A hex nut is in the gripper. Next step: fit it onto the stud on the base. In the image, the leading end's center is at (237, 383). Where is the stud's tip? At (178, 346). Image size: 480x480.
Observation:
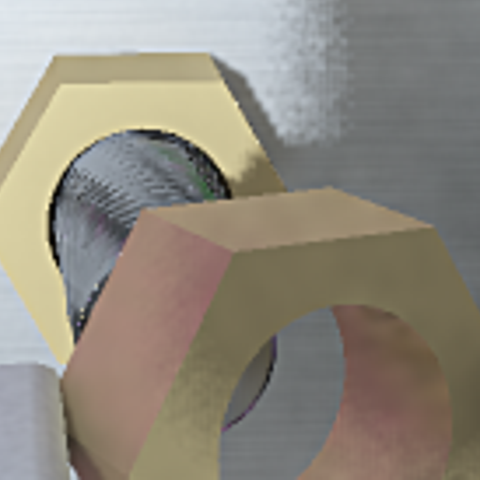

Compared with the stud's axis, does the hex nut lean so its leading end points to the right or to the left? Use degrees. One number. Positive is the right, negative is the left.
-21
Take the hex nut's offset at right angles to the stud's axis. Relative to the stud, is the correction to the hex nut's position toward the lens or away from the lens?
Away from the lens
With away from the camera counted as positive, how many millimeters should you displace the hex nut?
1.6 mm
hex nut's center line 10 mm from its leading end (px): (336, 439)
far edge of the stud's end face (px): (208, 440)
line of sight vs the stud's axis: 19°
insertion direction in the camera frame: [-0.08, -0.02, 1.00]
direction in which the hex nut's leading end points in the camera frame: [-0.44, 0.02, 0.90]
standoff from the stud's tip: 12.9 mm
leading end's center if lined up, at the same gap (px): (202, 428)
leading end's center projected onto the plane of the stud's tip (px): (209, 306)
